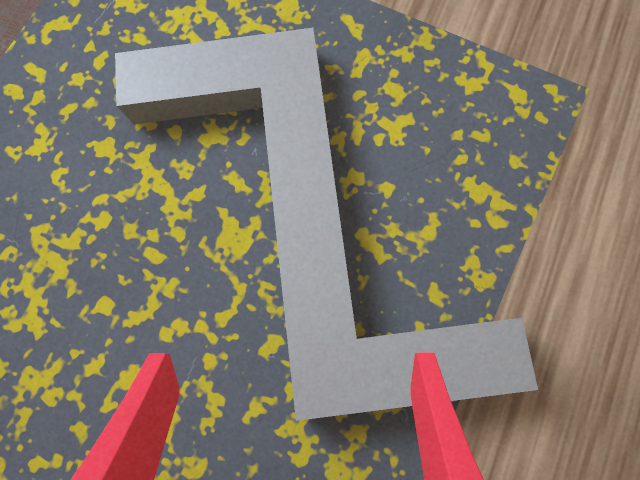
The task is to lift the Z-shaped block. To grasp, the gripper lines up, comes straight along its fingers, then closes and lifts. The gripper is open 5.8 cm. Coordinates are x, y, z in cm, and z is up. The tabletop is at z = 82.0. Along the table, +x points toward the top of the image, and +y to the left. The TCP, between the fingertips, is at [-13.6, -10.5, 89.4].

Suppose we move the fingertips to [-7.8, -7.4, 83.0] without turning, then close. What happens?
A finger hits the Z-shaped block on the way in.

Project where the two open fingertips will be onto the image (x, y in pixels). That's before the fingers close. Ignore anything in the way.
[166, 215] and [305, 213]

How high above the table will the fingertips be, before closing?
1.0 cm

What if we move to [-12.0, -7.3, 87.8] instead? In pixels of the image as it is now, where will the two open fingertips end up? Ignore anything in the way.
[90, 309] and [289, 308]
